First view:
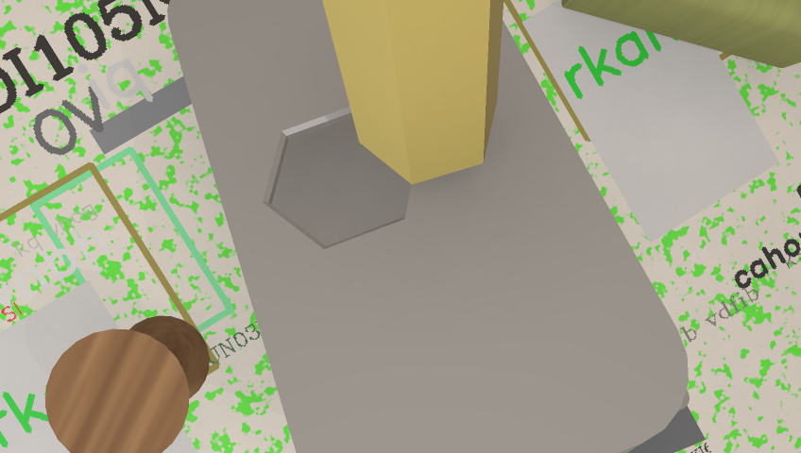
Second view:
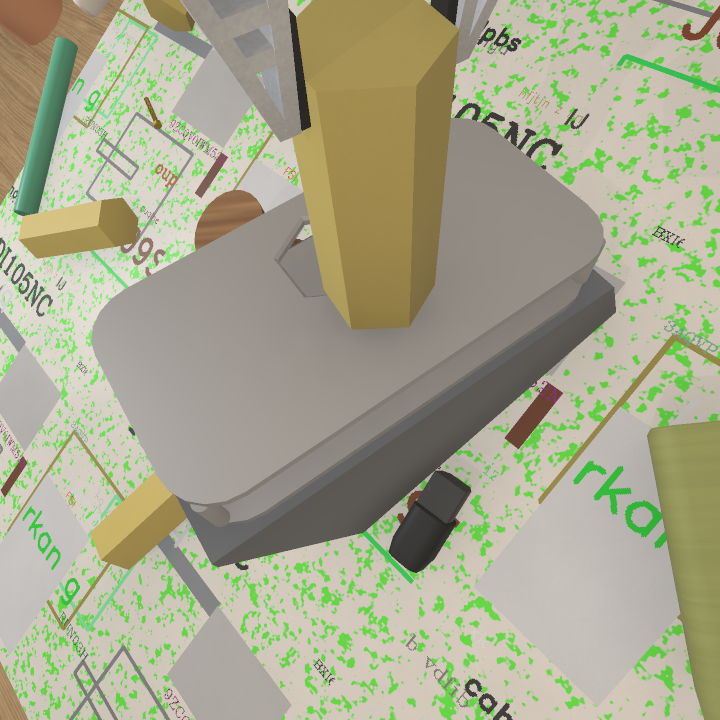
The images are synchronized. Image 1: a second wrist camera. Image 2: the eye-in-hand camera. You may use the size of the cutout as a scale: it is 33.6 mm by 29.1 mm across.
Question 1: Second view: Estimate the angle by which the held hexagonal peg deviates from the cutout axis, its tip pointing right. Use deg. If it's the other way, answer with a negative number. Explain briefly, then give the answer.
Tip at (379, 287)
50 mm back along its center line: (370, 141)
If it were straight, that would be at (370, 141)
The difference has a component of 0.0 px left
At about 5.01 px/mm, that's 0.0 / 5.01 = 0.0 mm
Its tail end leans asin(0.0 / 50) = 0° that way
=> 0
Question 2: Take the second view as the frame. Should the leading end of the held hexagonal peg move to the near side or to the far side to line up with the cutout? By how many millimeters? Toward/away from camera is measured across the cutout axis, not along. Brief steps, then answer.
The second view: tip at (379, 287), cutout at (332, 252)
The first view: tip at (428, 121), cutout at (341, 173)
Let g be the gap along the axis, d the offset away from the second view's camera, and s the offset to the right in the second view
s ≈ 12.3 mm
In the second view it looks -11.6 mm out along the axis: 0.64 g + 0.77 d - 0.04 s = -11.6
In the first view it looks 21.2 mm across the axis (right is positive): -0.9 d + 0.44 s = 21.2
Solving: g = 3.7 mm, d = -17.5 mm
=> Far side, 17.5 mm
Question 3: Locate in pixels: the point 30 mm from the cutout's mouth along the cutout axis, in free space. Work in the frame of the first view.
(314, 93)
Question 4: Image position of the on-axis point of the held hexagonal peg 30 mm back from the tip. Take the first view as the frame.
(420, 29)
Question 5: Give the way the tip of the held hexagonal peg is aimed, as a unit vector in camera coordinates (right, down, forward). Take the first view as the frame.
[0.08, 0.41, 0.91]
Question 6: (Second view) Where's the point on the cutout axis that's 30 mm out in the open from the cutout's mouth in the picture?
(319, 176)
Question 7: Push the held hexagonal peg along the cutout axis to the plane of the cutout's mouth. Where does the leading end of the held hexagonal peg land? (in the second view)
(379, 295)
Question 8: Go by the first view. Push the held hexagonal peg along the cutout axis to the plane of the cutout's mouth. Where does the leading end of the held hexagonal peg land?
(429, 131)
